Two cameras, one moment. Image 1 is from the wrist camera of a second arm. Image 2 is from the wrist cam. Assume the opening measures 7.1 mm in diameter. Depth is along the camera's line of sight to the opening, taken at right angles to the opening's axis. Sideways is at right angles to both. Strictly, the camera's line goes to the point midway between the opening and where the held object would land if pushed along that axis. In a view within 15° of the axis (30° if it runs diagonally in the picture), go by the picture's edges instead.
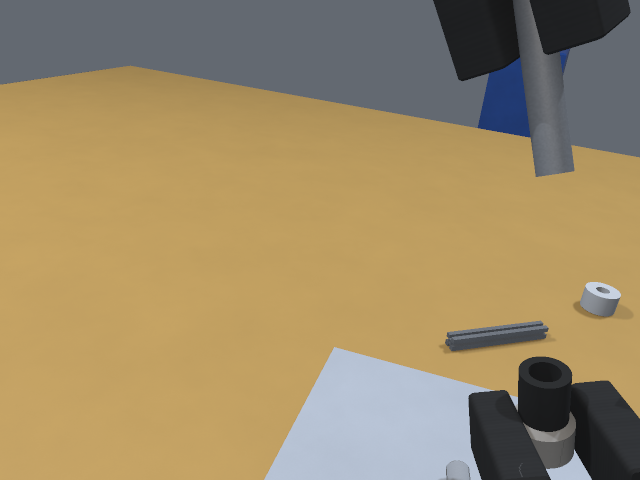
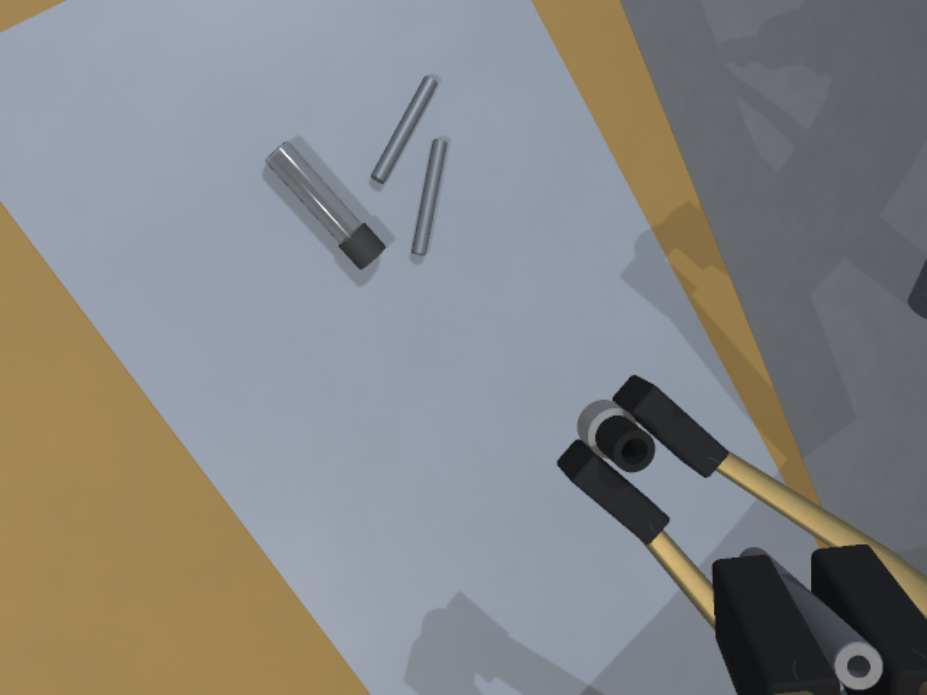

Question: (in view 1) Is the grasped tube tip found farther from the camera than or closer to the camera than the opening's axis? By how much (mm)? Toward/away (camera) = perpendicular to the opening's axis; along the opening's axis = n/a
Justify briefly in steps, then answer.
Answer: View 1: tip at (554, 174), opening at (544, 371)
View 2: tip at (754, 563), opening at (634, 451)
Let g be the gap along the axis, d the offset away from view 1's camera, and s the offset to the right in view 1
s ≈ 0.3 mm
In view 1 it looks 35.0 mm out along the axis: 0.78 g + 0.62 d = 35.0
In view 2 it looks 31.2 mm out along the axis: 0.52 g - 0.79 d + 0.32 s = 31.2
Solving: g = 50.0 mm, d = -6.5 mm
Answer: 6.5 mm closer
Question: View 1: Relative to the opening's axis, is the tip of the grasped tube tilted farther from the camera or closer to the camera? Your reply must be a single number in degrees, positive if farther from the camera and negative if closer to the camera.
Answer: -19
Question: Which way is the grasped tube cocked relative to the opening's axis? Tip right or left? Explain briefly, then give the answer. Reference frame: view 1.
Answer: Tip at (554, 174)
20 mm back along its center line: (540, 62)
If it were straight, that would be at (559, 59)
The difference has a component of 19.8 px left
At about 6.34 px/mm, that's 19.8 / 6.34 = 3.1 mm
Its tail end leans asin(3.1 / 20) = 9° that way, so its tip points right
Answer: right
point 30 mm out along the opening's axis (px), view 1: (549, 254)
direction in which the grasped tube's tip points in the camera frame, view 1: [0.15, 0.99, 0.06]
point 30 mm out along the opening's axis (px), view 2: (692, 498)
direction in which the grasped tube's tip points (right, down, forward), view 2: [0.08, -0.01, 1.00]
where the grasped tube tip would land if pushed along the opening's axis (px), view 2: (645, 471)
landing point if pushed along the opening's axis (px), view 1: (545, 391)
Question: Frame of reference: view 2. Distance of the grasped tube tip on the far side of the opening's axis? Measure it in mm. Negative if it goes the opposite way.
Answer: 6.2
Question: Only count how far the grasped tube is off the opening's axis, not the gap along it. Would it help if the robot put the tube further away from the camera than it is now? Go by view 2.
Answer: No
